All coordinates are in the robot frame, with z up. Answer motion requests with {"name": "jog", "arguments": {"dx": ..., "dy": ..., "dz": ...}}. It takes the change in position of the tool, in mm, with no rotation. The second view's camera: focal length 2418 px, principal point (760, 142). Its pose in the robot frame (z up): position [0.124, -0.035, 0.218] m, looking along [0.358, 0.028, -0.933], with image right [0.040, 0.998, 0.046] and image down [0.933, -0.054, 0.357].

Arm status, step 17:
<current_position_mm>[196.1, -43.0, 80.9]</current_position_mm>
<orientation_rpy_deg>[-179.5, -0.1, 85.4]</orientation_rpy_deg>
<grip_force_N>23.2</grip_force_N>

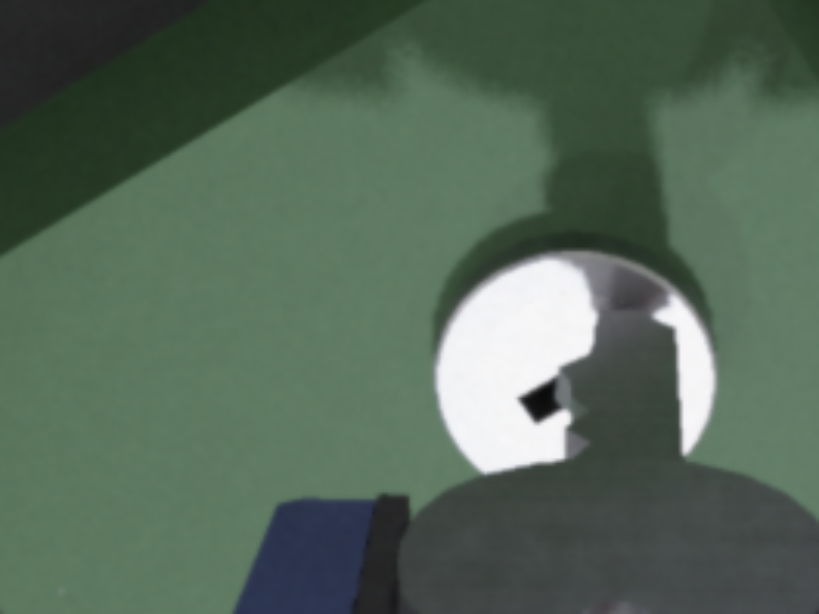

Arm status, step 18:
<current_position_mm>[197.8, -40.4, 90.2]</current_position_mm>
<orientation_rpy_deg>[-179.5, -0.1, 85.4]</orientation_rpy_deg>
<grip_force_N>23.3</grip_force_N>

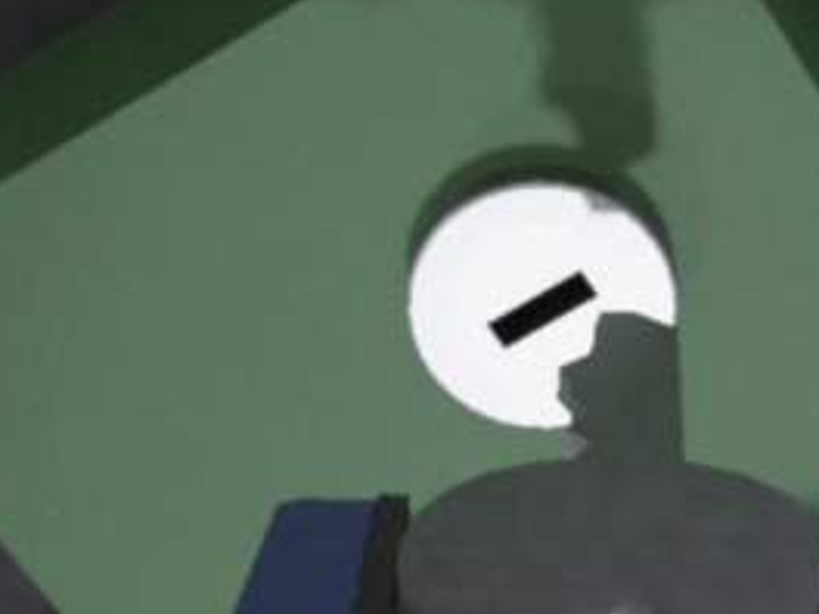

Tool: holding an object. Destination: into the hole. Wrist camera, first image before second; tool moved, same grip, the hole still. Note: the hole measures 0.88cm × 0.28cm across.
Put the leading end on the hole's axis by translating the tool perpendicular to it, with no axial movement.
{"name": "jog", "arguments": {"dx": 3.2, "dy": -6.0, "dz": 0.0}}
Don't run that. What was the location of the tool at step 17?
[196.1, -43.0, 80.9]
